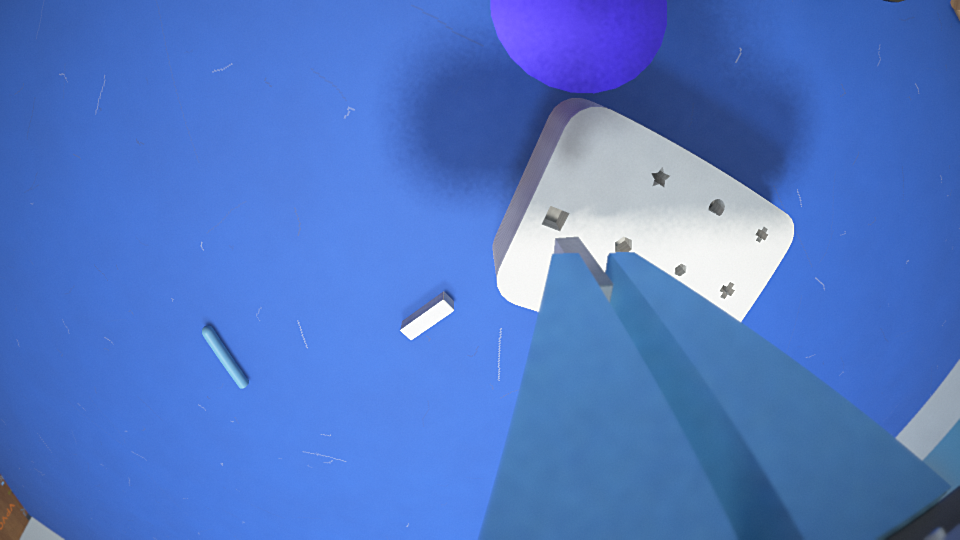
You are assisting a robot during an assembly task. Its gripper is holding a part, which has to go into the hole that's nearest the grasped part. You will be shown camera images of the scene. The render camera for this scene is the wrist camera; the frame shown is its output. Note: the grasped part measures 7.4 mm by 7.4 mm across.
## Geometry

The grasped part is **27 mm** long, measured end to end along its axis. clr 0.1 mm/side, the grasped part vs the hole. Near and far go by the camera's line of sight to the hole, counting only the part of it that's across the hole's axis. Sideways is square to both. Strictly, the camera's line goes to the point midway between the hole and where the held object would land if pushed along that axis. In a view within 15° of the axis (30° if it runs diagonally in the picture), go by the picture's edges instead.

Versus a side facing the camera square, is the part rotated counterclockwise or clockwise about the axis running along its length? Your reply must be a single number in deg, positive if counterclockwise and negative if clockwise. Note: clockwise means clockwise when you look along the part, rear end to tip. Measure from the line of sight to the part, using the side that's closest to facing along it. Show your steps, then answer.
Across its tip, its midline runs from (553, 248) to (576, 246)
Square to the camera, that would run from (555, 254) to (575, 240)
So it's rolled about 34° clockwise
=> -34
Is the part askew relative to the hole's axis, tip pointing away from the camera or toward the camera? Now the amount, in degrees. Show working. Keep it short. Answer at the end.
Tip at (565, 247)
10 mm back along its center line: (576, 264)
If it were straight, that would be at (572, 263)
The difference has a component of 3.0 px away from the camera
At about 3.05 px/mm, that's 3.0 / 3.05 = 1.0 mm
Its rear end leans asin(1.0 / 10) = 6° that way, so its tip points toward the camera
=> Toward, 6°
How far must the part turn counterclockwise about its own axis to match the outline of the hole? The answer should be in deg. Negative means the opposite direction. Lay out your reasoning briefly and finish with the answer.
Across its tip, its midline runs from (553, 248) to (576, 246)
Matched to the hole, that would run from (554, 244) to (575, 250)
So it's rolled about 22° counterclockwise
=> -22
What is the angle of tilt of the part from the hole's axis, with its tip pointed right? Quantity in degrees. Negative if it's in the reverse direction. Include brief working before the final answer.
Tip at (565, 247)
10 mm back along its center line: (576, 264)
If it were straight, that would be at (572, 263)
The difference has a component of 2.7 px right
At about 3.54 px/mm, that's 2.7 / 3.54 = 0.8 mm
Its rear end leans asin(0.8 / 10) = 5° that way, so its tip points left
=> -5
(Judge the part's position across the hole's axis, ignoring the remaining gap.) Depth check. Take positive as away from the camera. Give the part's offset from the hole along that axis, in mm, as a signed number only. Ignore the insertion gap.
-1.4
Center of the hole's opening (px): (555, 218)
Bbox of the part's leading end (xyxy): [552, 235, 577, 259]
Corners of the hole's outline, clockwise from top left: (550, 205), (569, 213), (560, 231), (541, 224)
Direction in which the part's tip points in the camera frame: [-0.15, -0.52, 0.84]
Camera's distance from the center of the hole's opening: 15.3 cm
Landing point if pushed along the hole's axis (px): (550, 217)
